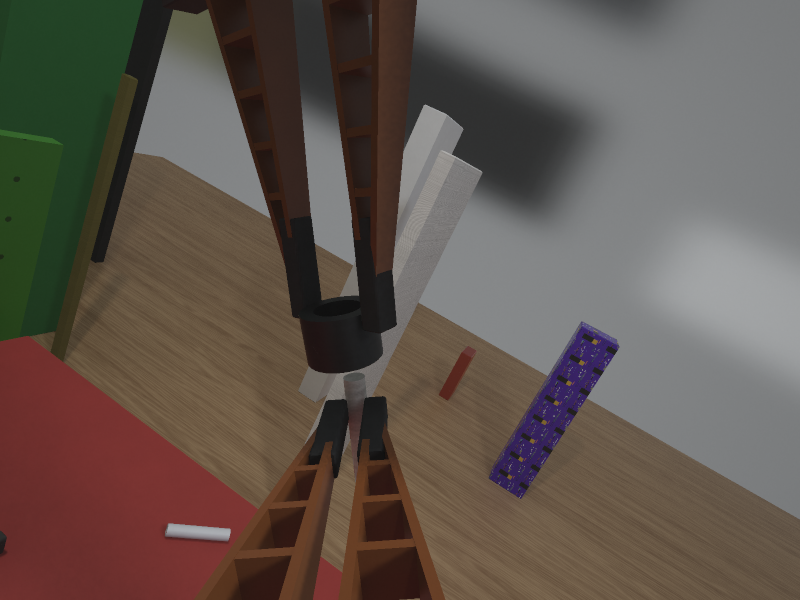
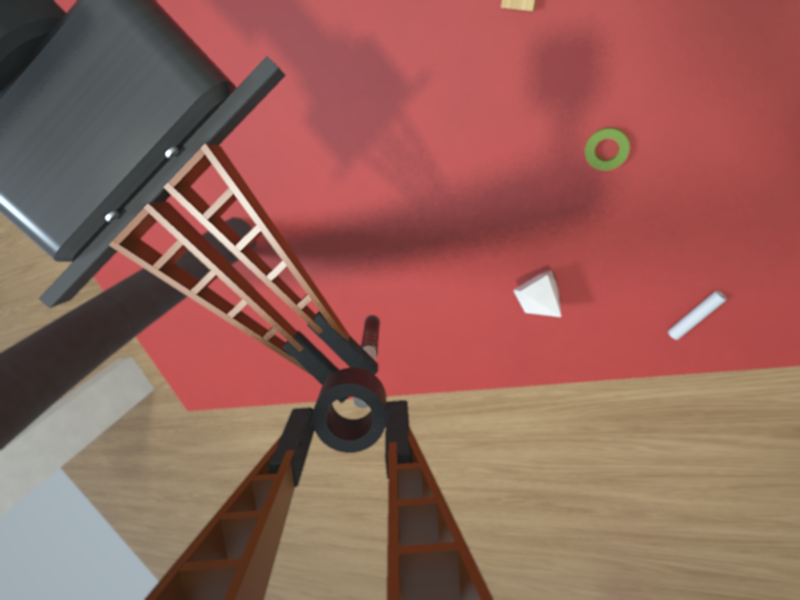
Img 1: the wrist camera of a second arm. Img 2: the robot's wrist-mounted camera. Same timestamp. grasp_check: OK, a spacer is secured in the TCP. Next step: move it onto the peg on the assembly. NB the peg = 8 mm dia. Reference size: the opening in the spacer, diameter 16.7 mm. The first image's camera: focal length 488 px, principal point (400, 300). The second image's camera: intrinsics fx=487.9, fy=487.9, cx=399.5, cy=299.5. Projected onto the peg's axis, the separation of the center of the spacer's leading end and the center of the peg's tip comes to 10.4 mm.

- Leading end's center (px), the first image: (345, 356)
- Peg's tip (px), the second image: (362, 399)
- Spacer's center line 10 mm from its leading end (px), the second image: (351, 409)
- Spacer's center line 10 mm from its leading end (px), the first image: (341, 330)
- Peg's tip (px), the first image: (353, 376)
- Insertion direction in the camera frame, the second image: [-0.02, -0.25, 0.97]

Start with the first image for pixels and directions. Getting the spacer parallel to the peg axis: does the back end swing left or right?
Right

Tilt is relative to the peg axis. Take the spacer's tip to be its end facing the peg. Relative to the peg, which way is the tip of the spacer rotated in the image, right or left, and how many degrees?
Right, 3 degrees
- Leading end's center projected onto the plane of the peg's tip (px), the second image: (355, 387)
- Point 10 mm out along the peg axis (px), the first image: (351, 351)
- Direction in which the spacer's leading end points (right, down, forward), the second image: [-0.02, -0.19, 0.98]
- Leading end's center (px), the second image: (353, 399)
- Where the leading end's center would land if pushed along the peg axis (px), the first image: (349, 384)
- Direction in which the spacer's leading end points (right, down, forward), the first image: [0.12, 0.95, 0.30]

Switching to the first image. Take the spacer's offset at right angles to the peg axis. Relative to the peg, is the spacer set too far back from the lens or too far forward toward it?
Too far forward toward the lens, 5.8 mm.
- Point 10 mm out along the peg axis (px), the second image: (361, 410)
